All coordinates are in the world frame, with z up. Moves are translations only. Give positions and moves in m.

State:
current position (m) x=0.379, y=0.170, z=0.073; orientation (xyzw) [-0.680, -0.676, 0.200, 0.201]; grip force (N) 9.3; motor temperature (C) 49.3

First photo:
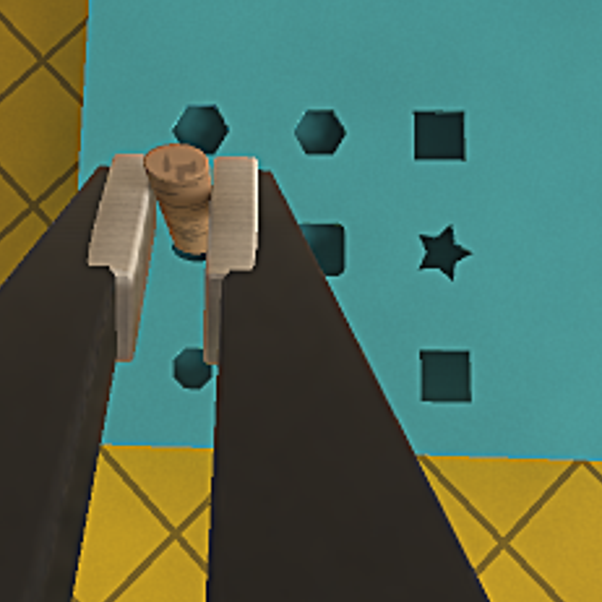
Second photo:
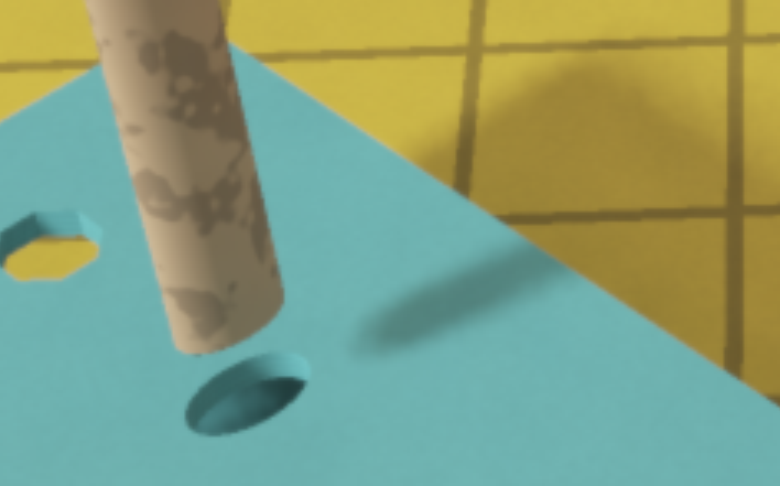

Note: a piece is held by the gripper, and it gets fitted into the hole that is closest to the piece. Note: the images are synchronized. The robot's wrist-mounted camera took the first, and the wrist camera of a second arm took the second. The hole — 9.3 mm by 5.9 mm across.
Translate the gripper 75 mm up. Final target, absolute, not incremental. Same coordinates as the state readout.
x=0.379, y=0.170, z=0.148
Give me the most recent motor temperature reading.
49.3 C
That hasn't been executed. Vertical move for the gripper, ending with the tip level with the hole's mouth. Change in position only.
x=0.000, y=0.000, z=-0.006
